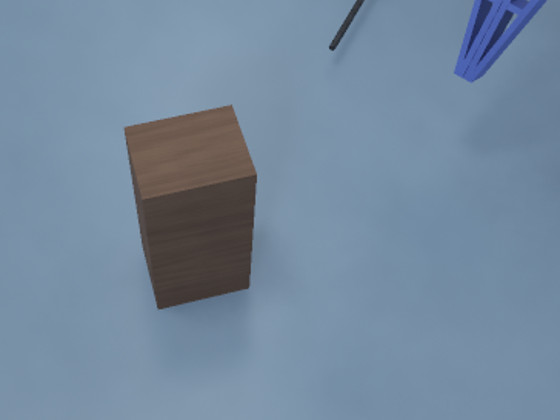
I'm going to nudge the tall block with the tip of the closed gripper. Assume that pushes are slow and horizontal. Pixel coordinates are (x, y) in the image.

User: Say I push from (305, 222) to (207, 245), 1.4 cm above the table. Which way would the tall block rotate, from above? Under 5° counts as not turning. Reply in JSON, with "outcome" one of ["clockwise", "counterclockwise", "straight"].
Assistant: {"outcome": "straight"}
